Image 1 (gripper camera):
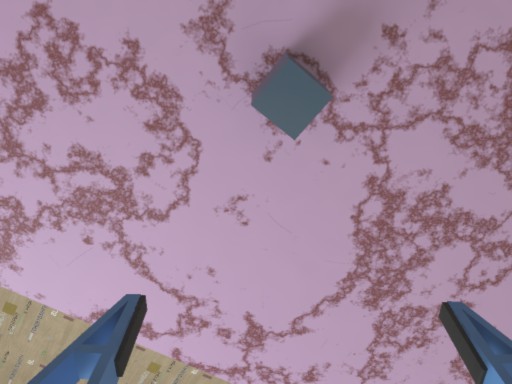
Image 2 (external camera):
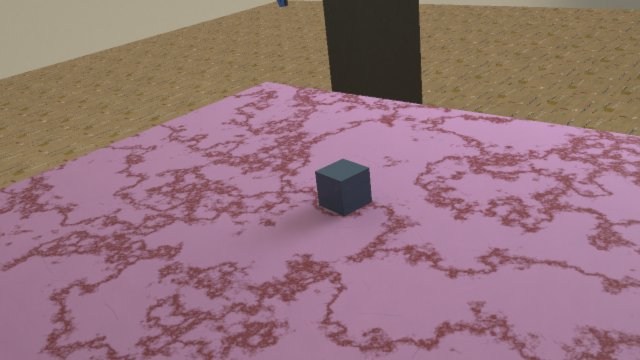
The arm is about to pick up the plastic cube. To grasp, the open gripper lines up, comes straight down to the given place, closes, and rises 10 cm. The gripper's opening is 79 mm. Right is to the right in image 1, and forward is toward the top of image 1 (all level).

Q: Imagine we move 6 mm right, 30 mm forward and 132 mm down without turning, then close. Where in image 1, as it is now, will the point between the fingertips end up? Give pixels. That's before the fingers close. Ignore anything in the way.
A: (289, 92)

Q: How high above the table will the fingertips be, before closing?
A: 15 mm

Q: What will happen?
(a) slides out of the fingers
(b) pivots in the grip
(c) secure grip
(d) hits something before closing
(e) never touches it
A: c
